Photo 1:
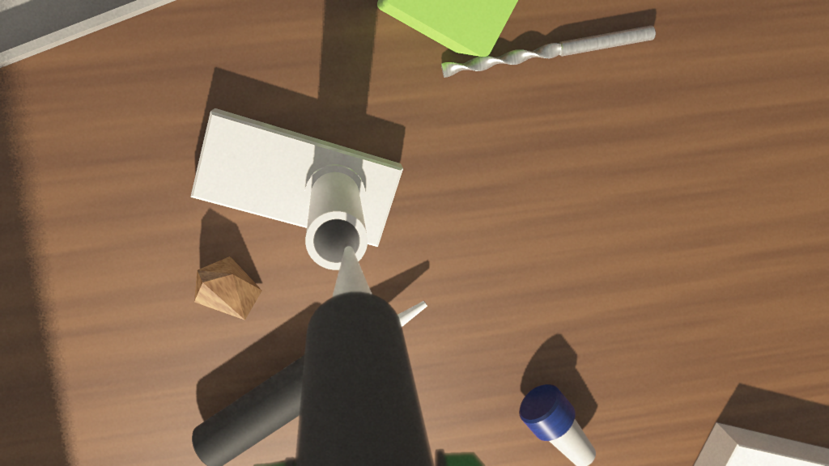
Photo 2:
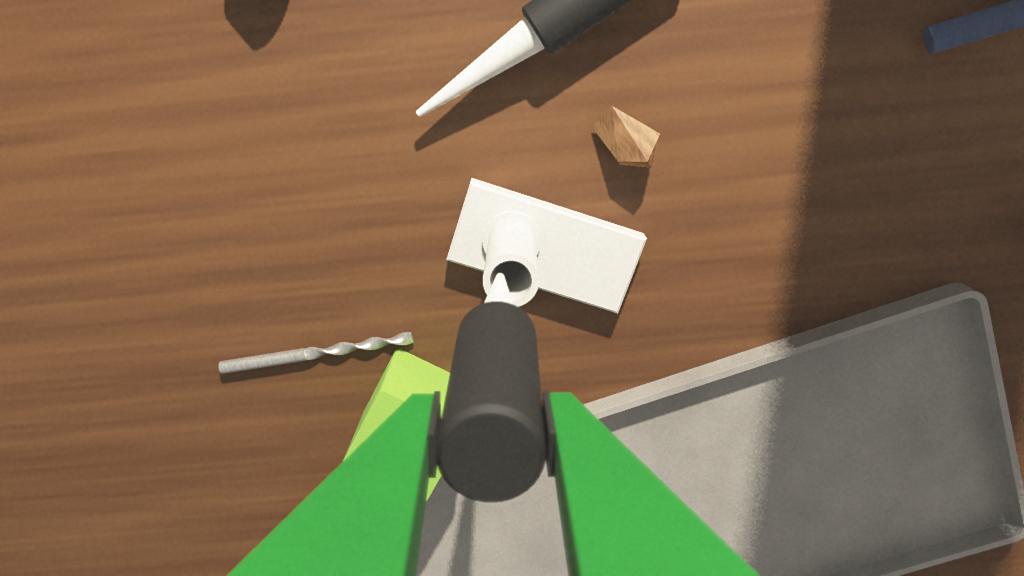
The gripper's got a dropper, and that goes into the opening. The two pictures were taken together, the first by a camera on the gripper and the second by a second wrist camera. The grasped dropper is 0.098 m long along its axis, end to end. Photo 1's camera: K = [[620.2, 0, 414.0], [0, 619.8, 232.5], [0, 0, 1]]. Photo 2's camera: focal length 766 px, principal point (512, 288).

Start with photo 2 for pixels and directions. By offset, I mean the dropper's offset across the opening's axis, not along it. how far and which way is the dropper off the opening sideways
3.0 mm left
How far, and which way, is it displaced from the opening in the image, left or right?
3.0 mm left
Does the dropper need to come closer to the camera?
No.
